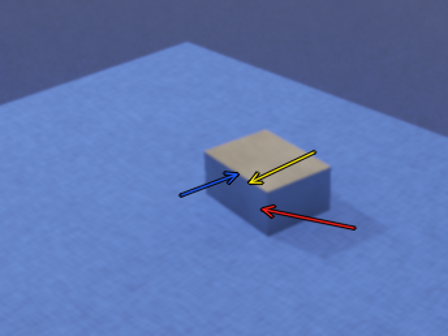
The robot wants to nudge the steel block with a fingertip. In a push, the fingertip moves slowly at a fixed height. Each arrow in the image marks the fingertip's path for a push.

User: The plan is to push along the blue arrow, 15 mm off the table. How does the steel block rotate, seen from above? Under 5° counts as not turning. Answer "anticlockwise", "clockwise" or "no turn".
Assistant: clockwise
